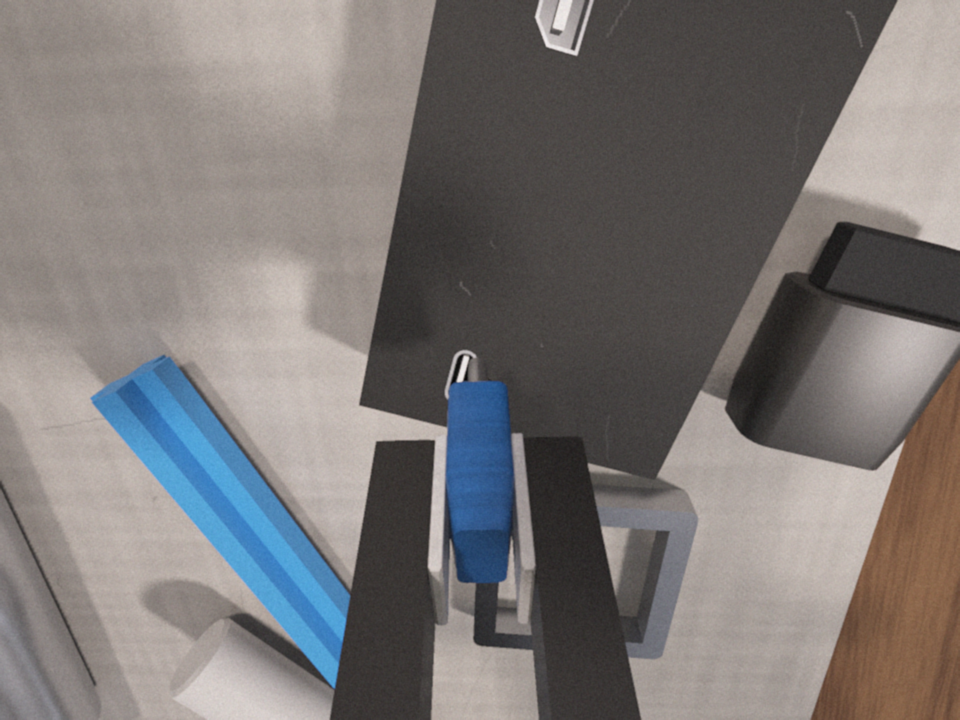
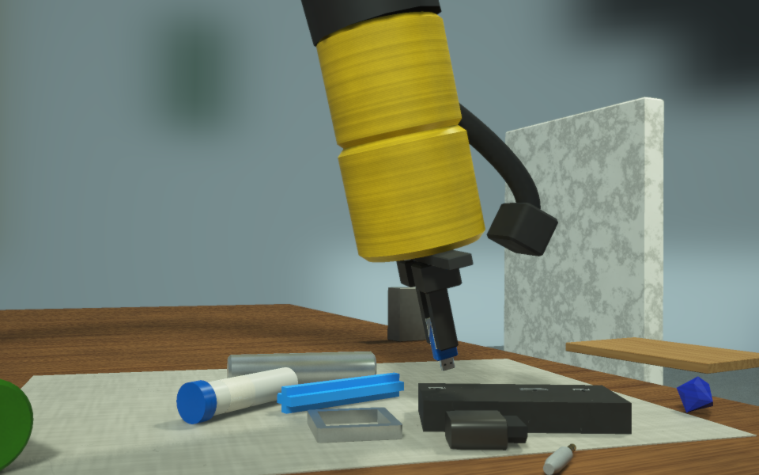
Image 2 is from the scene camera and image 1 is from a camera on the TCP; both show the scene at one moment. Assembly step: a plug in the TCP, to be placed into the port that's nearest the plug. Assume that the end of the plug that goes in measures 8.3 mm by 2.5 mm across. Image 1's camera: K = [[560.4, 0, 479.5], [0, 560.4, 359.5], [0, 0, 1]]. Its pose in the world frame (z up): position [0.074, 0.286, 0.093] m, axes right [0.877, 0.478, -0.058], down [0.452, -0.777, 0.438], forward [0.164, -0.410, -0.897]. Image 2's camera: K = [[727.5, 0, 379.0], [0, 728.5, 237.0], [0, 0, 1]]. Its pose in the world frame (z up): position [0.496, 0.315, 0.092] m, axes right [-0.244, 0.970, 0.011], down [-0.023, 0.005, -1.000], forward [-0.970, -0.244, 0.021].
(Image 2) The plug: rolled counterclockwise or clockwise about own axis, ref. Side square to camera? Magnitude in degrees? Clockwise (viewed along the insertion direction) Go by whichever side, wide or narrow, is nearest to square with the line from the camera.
Can't tell exactly from this view: probably between 6° clockwise and 26° counterclockwise. A closer look or another angle would help.
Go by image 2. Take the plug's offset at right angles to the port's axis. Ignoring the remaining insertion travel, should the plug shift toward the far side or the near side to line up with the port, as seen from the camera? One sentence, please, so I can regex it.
It should shift toward the far side.
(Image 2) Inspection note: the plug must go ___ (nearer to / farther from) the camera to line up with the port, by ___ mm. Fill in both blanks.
Farther from, 1.3 mm
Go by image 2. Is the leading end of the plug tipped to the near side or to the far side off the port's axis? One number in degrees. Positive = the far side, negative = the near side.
9
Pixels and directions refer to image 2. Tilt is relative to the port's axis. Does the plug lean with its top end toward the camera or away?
toward
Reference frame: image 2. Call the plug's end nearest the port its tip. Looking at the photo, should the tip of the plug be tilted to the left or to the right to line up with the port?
To the left.
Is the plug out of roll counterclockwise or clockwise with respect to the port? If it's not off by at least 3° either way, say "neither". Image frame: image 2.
counterclockwise
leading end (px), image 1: (477, 379)
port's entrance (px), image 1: (461, 377)
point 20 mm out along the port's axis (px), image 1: (446, 452)
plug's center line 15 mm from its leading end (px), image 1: (479, 467)
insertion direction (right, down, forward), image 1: [0.06, -0.44, 0.90]
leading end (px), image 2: (448, 369)
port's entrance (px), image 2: (437, 387)
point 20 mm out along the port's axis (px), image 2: (437, 352)
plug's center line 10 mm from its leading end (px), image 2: (444, 352)
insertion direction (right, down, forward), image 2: [-0.01, 1.00, -0.02]
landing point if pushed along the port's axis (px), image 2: (448, 388)
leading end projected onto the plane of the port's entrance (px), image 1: (482, 345)
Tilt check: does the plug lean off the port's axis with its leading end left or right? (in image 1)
left
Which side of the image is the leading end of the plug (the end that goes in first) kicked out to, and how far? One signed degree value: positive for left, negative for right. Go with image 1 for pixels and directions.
6°
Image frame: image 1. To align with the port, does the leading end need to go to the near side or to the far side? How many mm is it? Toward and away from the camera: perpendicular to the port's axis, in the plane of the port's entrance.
5.9 mm to the far side
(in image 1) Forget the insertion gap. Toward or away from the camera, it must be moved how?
Away from the camera
